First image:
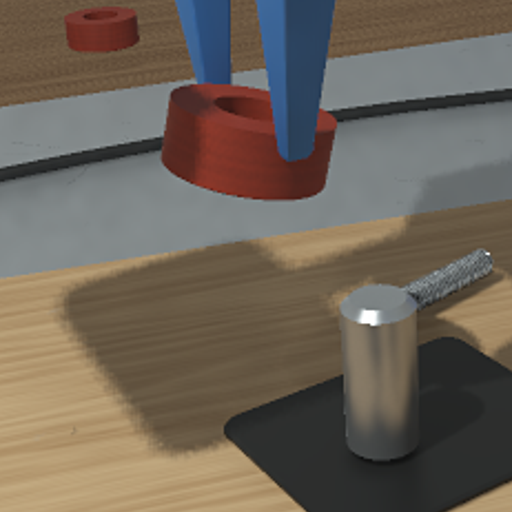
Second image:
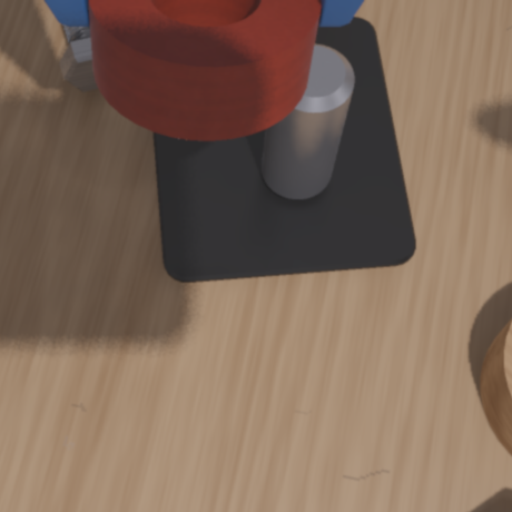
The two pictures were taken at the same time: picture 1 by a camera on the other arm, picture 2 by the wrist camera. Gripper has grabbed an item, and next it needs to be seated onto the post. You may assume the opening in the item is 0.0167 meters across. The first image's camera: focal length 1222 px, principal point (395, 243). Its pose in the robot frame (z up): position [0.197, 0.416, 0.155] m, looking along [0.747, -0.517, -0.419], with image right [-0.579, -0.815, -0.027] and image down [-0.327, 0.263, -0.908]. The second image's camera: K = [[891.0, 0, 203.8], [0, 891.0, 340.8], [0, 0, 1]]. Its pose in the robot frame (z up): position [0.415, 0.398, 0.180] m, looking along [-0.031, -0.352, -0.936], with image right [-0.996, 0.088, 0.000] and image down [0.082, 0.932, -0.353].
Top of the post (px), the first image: (377, 297)
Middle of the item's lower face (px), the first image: (243, 171)
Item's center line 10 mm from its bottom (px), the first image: (251, 124)
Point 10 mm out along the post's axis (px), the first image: (376, 253)
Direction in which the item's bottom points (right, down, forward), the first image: [-0.20, 0.92, 0.34]
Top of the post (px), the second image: (314, 71)
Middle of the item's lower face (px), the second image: (201, 67)
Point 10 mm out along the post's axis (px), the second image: (320, 35)
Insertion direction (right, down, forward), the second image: [0.00, 0.35, 0.94]
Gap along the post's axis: 25.1 mm
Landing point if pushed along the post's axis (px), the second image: (201, 154)
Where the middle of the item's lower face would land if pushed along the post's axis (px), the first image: (253, 280)

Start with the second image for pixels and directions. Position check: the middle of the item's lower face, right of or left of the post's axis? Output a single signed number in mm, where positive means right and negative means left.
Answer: -19.5

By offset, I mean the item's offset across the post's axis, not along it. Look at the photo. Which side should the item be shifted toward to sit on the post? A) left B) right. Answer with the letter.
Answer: B

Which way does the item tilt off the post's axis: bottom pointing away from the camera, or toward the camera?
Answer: Toward

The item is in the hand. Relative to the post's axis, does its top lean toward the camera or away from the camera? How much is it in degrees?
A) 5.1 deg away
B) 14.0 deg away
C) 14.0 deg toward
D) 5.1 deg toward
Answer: B

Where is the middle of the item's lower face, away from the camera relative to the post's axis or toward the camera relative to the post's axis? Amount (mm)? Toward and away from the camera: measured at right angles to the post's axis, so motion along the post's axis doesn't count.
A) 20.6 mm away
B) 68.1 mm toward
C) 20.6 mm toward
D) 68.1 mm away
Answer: C

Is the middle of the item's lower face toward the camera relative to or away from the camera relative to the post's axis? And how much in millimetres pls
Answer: 20.6 mm toward

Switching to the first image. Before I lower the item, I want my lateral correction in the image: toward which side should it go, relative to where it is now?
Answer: The right.

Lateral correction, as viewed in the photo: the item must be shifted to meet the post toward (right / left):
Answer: Right
